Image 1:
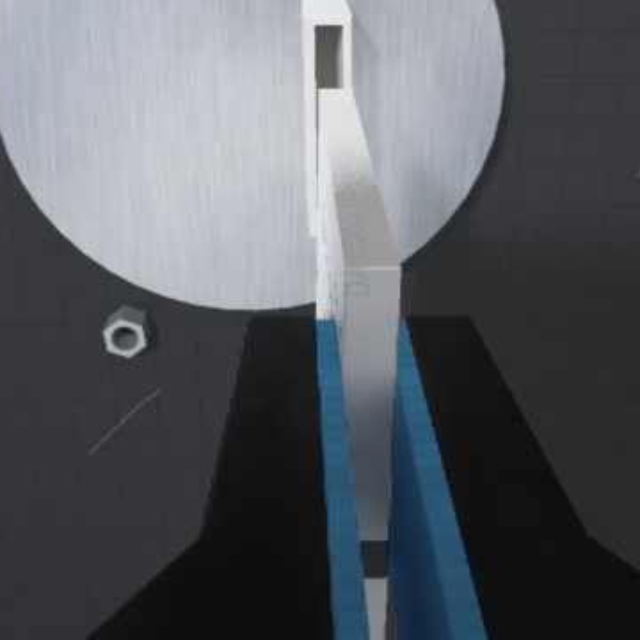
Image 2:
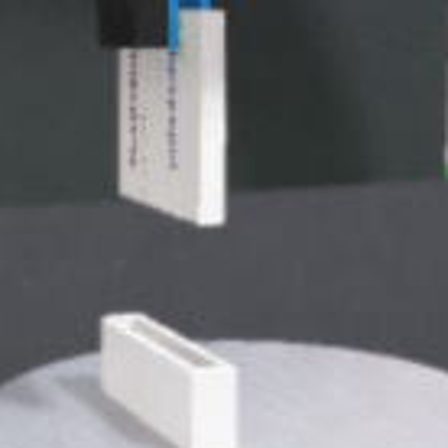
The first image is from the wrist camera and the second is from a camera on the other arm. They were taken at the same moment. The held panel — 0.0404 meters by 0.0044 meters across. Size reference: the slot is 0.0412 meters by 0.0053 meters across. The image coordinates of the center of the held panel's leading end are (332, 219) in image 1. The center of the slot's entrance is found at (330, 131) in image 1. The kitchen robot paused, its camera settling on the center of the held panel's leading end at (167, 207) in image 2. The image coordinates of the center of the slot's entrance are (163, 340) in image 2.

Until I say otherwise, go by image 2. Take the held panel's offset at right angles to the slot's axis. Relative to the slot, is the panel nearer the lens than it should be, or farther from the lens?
Farther
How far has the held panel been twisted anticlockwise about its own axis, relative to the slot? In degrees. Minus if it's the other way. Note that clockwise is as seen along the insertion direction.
-1.6
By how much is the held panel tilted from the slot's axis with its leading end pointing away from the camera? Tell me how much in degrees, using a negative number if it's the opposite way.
-0.3
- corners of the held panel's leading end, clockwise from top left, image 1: (319, 88), (350, 88), (345, 338), (316, 338)
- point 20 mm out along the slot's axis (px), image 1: (339, 187)
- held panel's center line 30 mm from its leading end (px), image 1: (355, 399)
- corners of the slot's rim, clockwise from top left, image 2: (112, 318), (135, 315), (223, 365), (197, 369)
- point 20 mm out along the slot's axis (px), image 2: (163, 240)
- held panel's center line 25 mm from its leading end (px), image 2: (167, 78)
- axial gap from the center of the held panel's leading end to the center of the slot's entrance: 26.2 mm
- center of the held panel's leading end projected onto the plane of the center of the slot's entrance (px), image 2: (168, 338)
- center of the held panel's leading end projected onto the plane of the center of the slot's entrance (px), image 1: (321, 138)
